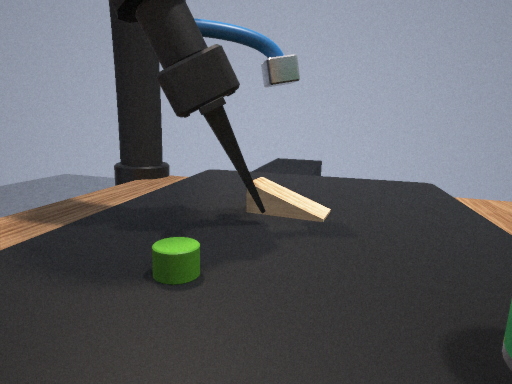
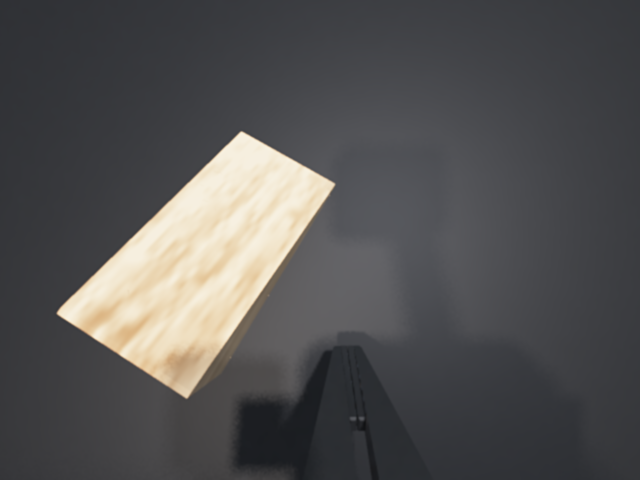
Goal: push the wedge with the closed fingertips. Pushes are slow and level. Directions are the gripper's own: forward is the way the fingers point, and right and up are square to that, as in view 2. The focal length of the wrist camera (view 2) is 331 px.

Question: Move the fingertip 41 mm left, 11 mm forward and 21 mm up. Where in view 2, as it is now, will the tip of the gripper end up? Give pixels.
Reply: [229, 281]

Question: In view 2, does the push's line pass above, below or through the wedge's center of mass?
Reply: Through it

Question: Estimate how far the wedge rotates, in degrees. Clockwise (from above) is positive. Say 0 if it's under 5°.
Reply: 0
